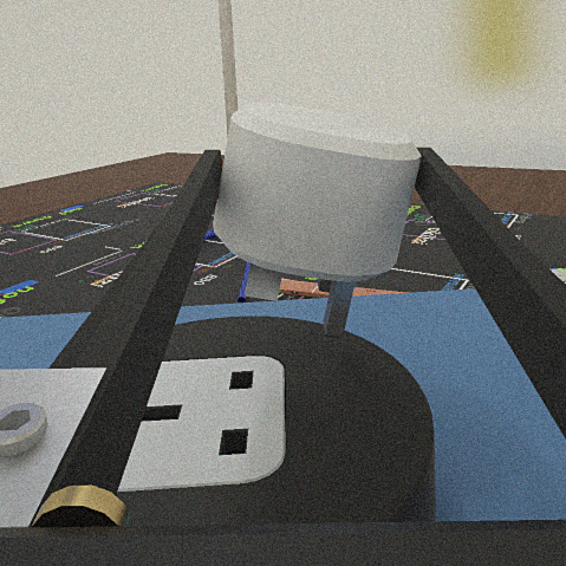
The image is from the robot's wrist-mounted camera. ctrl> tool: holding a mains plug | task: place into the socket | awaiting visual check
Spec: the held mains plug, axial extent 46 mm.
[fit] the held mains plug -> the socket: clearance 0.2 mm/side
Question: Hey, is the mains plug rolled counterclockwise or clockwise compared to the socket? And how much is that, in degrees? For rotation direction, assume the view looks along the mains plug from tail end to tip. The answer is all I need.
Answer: 0°
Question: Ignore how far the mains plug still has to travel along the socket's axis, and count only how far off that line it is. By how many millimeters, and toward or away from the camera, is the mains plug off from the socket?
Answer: 18 mm away from the camera.
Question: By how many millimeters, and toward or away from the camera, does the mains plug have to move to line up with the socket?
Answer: 18 mm toward the camera.
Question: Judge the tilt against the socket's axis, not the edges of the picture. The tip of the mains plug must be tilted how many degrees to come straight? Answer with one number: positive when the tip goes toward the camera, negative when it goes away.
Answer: +5°
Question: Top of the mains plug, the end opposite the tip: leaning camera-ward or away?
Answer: Camera-ward
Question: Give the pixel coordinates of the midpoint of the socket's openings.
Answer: [194, 410]
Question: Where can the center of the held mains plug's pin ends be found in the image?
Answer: [290, 301]
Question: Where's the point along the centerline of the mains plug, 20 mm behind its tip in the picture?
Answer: [306, 225]
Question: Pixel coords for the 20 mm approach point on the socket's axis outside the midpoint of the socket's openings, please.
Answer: [186, 322]
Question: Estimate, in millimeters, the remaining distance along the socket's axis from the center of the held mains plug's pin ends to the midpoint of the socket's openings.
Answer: 15 mm
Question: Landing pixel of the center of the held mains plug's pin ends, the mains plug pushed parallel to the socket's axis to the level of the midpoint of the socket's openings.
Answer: [293, 357]
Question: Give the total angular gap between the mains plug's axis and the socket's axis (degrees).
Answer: 14
